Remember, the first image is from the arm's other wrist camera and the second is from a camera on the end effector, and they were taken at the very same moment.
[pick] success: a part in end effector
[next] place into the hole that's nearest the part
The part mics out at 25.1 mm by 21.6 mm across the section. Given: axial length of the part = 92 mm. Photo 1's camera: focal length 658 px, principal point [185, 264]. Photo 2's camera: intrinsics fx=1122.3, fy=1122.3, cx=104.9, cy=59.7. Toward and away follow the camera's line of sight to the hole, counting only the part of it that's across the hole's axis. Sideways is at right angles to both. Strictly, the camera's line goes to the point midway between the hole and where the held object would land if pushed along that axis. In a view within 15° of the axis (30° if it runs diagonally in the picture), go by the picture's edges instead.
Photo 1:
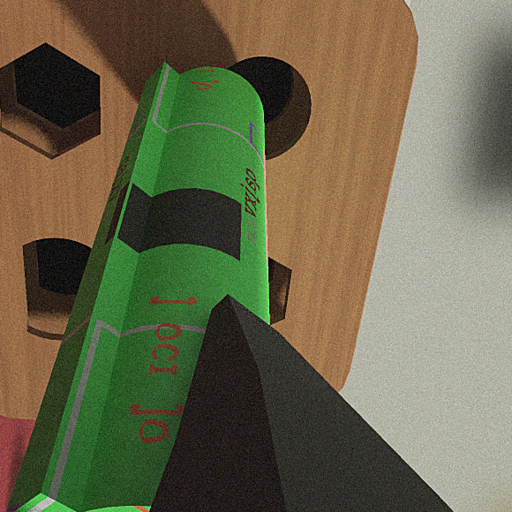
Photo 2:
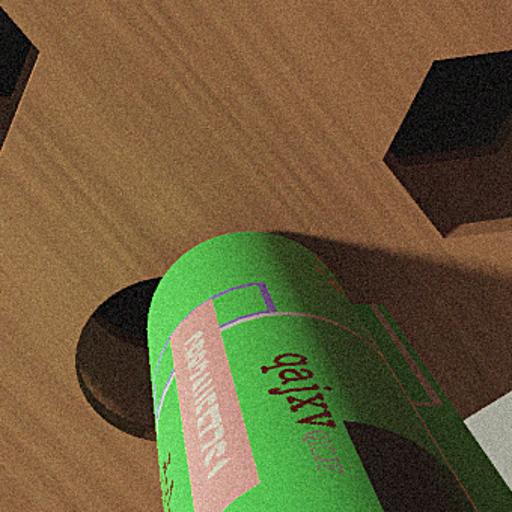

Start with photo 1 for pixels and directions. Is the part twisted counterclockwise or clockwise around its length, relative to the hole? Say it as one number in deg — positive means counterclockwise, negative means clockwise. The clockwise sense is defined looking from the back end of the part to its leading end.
-39
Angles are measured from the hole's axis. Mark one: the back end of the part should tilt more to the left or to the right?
right
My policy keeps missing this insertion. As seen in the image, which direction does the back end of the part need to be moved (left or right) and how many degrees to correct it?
Right, 10 degrees
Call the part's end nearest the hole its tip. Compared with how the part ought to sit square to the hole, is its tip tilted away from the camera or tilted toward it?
Toward it
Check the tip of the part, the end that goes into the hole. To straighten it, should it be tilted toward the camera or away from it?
Away from it
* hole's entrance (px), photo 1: [258, 111]
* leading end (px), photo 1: [209, 119]
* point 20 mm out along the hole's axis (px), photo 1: [275, 142]
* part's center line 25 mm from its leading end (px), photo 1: [201, 184]
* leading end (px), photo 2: [248, 329]
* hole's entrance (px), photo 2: [172, 361]
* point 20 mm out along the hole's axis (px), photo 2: [183, 483]
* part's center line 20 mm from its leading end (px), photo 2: [275, 412]
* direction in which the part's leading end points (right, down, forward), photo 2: [0.00, -0.14, 0.99]
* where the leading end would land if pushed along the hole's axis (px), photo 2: [243, 306]
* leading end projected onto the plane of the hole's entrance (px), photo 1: [207, 112]
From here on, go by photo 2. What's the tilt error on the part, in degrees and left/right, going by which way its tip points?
2° left
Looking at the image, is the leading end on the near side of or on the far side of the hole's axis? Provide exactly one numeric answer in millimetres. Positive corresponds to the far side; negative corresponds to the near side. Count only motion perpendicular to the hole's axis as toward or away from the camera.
-6
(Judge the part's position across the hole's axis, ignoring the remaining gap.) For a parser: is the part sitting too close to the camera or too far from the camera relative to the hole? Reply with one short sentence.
It is too close to the camera.
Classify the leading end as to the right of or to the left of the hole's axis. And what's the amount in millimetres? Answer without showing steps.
right, 9 mm
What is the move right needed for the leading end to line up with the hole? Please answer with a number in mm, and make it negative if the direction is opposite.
-9
